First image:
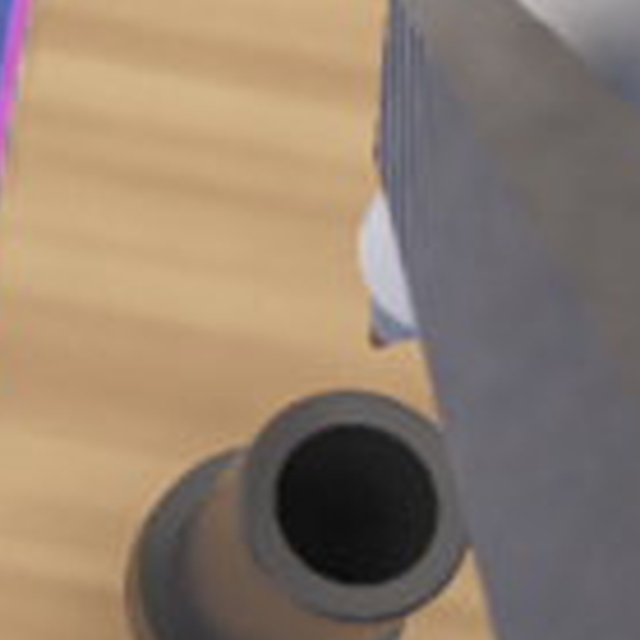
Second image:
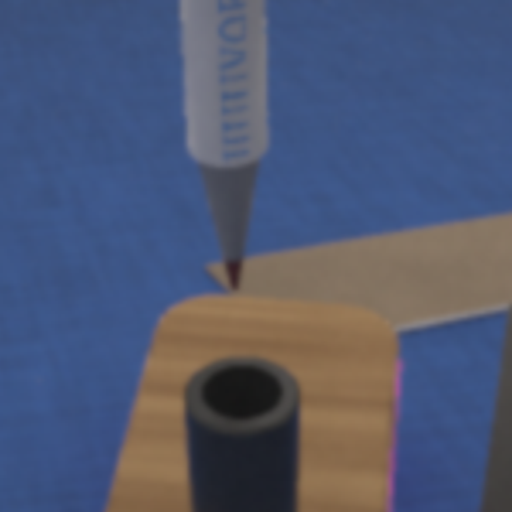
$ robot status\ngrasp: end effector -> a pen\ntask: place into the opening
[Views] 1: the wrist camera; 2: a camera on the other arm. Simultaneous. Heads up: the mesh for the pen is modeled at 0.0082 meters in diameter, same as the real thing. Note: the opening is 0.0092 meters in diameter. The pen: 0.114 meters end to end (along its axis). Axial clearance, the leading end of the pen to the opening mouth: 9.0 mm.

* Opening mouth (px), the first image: (356, 504)
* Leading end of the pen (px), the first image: (376, 341)
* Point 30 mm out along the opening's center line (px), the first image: (485, 388)
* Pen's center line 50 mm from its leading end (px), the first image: (605, 44)
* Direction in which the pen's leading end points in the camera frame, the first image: [0.04, 0.30, 0.95]
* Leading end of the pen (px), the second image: (234, 288)
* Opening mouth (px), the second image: (242, 391)
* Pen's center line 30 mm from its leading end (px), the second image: (224, 47)
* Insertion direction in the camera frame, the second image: [-0.08, 0.76, 0.64]
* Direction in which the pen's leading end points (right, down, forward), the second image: [-0.05, 0.76, 0.64]
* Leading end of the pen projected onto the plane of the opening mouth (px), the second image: (235, 350)
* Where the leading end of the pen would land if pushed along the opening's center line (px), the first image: (344, 378)
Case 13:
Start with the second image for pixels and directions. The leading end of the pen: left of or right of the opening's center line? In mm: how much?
Left, 1 mm
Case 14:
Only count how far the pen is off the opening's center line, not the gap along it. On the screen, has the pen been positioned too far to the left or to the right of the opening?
It has been positioned too far to the left.
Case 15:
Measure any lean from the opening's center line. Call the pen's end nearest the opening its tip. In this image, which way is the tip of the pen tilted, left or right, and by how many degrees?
Right, 2 degrees
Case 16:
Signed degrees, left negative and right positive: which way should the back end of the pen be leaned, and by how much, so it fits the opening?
+2°
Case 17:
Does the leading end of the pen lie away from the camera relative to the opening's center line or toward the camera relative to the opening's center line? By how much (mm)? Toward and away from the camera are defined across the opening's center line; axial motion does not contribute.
Away, 7 mm
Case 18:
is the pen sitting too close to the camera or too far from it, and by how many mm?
too far from the camera, 7 mm
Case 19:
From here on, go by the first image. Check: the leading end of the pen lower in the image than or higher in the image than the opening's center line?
Higher
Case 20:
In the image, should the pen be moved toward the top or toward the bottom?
Bottom
